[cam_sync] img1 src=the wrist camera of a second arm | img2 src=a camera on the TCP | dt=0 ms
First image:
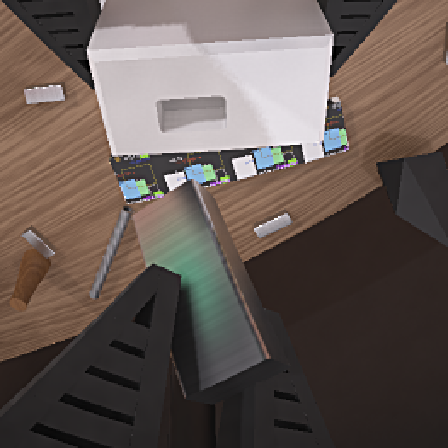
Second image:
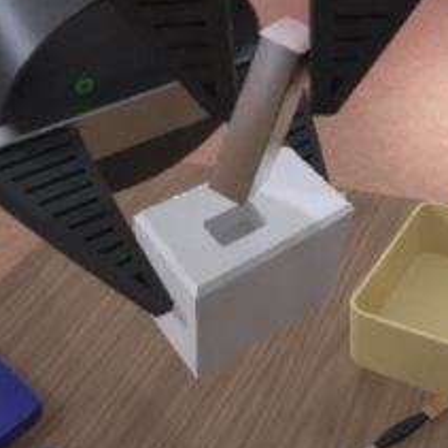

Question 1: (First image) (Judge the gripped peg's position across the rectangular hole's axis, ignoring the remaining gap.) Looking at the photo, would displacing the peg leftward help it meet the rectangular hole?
No

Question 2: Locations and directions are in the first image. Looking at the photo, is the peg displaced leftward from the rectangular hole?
Yes

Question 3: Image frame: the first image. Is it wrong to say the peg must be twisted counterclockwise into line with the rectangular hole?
Yes

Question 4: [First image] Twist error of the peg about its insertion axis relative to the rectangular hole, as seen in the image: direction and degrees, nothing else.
counterclockwise 27°

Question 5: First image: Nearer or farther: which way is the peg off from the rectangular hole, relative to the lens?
Farther

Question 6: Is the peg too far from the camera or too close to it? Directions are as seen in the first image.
Too far from the camera, by 4.5 mm.

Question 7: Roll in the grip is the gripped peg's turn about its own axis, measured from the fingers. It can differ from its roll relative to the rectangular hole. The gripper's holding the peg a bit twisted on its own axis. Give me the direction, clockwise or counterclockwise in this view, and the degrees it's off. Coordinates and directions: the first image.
Clockwise, 25°

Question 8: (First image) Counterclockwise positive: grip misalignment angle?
-25°

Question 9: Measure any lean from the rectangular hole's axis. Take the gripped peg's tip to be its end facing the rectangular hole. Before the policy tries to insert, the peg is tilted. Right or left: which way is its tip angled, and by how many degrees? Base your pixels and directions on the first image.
Left, 16 degrees
